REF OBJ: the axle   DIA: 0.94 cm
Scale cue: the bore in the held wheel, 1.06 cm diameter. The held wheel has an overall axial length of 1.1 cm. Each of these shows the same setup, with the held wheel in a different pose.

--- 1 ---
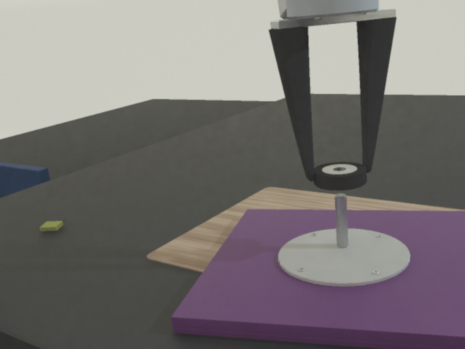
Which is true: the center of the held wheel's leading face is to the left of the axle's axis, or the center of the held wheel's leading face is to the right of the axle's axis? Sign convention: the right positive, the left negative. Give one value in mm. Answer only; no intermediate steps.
0
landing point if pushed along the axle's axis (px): (340, 195)
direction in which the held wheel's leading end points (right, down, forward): [0.09, 0.96, 0.28]

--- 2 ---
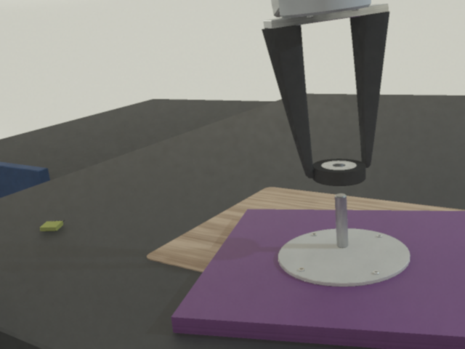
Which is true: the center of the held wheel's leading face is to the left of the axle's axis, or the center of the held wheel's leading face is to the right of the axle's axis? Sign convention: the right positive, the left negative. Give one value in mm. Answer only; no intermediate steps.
-1
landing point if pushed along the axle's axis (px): (339, 194)
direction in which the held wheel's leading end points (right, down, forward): [0.05, 0.96, 0.27]

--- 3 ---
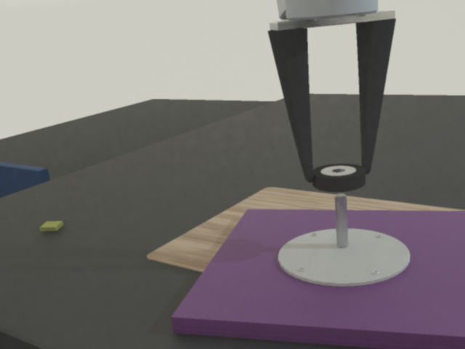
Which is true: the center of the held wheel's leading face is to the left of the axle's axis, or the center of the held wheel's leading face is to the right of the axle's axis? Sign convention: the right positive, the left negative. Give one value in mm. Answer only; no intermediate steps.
-1
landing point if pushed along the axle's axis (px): (339, 195)
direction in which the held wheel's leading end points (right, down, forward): [0.10, 0.96, 0.27]

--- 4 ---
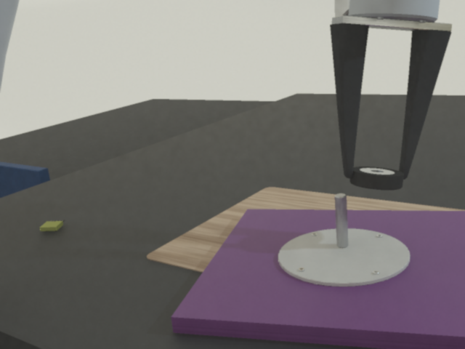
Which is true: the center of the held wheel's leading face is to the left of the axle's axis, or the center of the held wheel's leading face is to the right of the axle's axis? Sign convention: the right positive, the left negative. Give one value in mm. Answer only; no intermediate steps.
28
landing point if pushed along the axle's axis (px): (375, 189)
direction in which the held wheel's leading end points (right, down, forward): [-0.06, 0.98, 0.18]

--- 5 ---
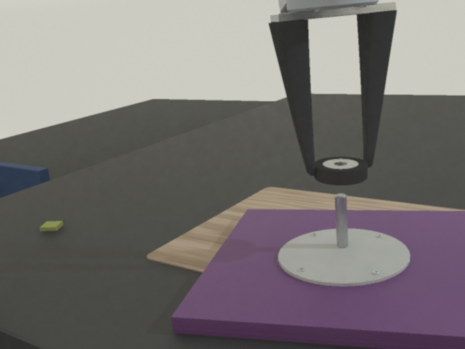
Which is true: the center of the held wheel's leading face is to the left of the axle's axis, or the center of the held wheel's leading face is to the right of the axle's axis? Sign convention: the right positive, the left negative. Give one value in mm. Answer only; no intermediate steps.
1
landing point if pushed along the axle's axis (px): (341, 195)
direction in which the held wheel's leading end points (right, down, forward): [0.05, 0.95, 0.30]

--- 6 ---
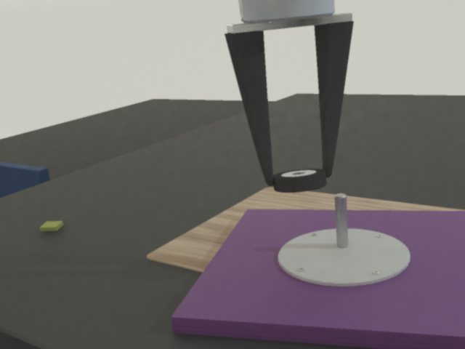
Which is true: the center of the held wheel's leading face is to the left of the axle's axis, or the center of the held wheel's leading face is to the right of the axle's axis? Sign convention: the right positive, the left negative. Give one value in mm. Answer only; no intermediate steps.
-31
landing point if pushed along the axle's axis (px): (300, 200)
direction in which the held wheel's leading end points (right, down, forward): [0.12, 0.98, 0.14]

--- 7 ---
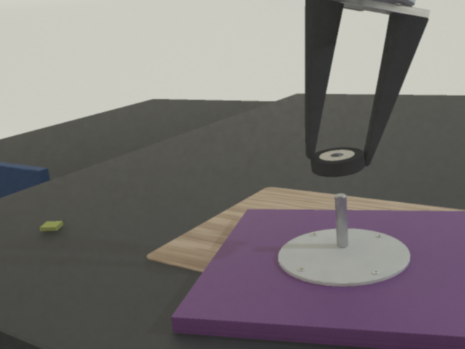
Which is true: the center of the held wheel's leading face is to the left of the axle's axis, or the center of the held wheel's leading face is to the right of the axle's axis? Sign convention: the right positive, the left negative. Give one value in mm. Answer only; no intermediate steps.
-1
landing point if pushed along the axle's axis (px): (339, 194)
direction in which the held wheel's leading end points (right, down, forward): [0.15, 0.94, 0.30]

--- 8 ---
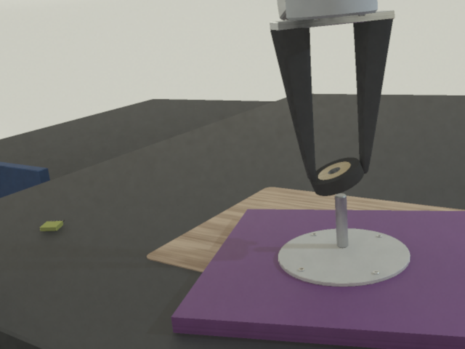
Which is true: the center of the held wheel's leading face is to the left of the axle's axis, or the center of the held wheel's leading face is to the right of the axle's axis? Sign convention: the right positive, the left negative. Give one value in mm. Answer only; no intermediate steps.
0
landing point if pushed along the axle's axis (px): (339, 194)
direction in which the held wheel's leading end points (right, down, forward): [0.43, 0.85, 0.30]
